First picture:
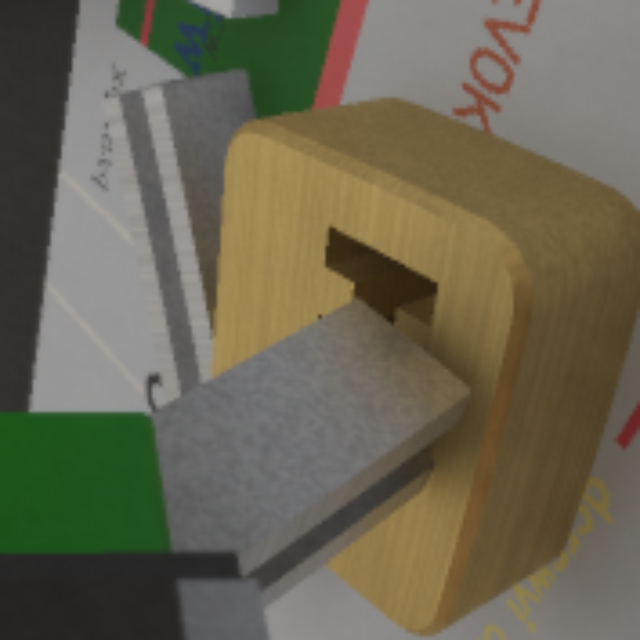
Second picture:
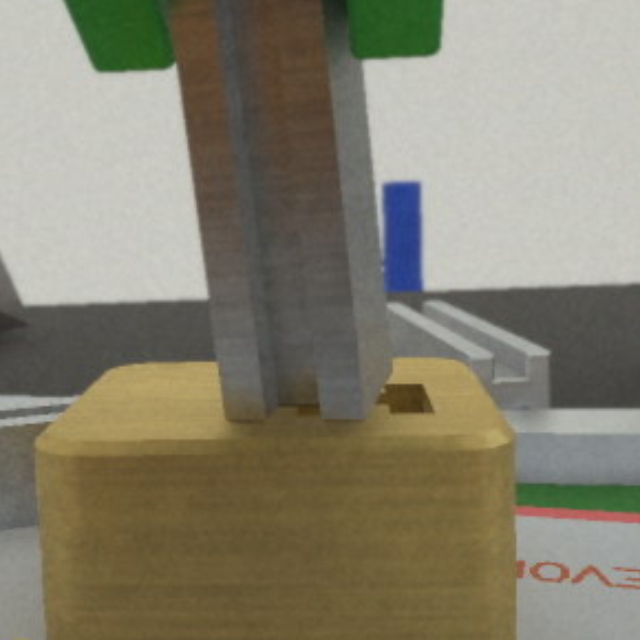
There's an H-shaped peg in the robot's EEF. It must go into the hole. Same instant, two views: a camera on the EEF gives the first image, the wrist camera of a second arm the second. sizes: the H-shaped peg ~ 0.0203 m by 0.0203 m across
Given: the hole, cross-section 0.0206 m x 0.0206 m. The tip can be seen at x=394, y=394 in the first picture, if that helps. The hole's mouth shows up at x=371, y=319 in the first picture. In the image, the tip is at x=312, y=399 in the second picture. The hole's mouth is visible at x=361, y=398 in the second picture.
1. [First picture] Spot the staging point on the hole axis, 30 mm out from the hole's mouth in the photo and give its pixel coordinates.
x=203, y=378

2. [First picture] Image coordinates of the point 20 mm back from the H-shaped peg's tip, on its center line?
x=299, y=456

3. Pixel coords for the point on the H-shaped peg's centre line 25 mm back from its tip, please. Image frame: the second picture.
x=293, y=233

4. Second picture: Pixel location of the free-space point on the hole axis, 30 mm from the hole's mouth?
x=356, y=204

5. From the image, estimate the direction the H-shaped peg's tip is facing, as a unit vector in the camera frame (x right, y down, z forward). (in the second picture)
[0.13, 0.97, 0.22]

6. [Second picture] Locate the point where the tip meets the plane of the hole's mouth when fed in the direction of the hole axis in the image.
x=313, y=411

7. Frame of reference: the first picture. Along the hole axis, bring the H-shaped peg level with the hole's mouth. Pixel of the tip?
x=403, y=390

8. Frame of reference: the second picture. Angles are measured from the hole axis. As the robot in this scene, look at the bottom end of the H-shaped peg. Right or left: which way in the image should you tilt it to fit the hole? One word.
left

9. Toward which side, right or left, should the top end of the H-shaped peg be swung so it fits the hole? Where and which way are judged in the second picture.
right

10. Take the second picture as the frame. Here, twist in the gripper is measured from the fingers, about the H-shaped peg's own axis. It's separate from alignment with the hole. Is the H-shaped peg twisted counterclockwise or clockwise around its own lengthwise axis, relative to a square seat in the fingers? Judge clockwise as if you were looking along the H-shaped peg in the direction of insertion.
Clockwise

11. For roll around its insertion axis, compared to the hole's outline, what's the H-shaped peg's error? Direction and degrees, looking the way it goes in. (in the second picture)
Clockwise 14°

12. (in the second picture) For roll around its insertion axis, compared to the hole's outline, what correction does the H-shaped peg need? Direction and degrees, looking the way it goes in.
Counterclockwise 14°

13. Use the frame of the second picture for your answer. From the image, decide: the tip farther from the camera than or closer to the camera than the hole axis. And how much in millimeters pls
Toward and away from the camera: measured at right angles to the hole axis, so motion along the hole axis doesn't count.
8 mm closer

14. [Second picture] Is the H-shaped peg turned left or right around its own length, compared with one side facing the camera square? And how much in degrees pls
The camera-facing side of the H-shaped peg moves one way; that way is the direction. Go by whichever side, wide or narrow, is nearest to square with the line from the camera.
17° left

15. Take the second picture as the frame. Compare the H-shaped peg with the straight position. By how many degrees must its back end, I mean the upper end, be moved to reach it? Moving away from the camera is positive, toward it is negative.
+7°

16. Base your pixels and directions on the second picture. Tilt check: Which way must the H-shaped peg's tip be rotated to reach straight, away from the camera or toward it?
The tip must be rotated 7° toward the camera.

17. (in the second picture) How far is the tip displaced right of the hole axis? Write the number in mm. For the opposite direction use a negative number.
-7

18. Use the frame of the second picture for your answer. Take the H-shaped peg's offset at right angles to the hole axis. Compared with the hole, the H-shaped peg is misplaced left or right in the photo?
Left

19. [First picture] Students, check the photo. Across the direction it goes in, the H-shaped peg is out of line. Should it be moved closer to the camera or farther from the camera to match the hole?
Farther

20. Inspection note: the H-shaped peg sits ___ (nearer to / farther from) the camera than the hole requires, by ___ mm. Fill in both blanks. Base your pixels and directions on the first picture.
Nearer to, 1 mm
